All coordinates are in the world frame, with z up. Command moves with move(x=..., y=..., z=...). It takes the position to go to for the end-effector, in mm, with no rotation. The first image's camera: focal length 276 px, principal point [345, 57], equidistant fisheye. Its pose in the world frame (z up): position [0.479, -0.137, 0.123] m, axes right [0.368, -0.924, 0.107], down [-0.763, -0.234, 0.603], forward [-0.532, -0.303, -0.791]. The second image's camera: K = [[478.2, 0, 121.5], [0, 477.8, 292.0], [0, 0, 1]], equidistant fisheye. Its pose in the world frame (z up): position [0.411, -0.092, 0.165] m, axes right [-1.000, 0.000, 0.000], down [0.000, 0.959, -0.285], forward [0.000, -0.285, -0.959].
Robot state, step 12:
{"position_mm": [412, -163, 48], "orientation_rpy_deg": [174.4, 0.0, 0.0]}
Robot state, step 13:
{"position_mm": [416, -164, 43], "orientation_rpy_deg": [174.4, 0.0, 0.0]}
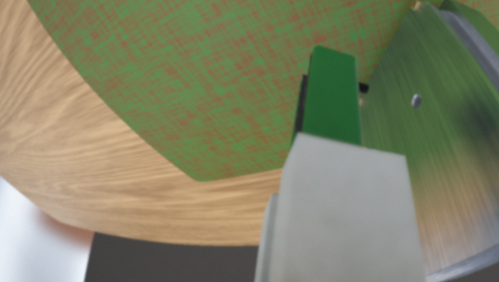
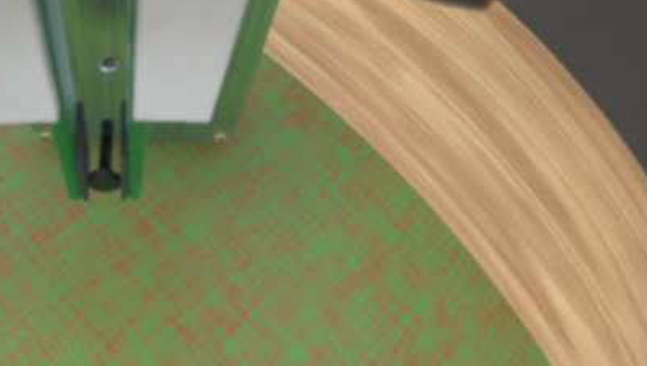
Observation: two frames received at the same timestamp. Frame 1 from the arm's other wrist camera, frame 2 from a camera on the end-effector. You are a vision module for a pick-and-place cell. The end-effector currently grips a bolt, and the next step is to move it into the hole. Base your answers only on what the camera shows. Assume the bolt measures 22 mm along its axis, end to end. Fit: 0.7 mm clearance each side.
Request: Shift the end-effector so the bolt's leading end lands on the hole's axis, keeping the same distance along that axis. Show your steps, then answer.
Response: Now at [416, -164, 43]
Move by [0, 0, 2]
x: 416 + 0 = 416
y: -164 + 0 = -164
z: 43 + 2 = 45
So: move(x=416, y=-164, z=45)

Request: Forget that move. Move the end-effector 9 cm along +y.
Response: move(x=416, y=-74, z=43)

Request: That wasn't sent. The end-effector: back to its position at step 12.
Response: move(x=412, y=-163, z=48)
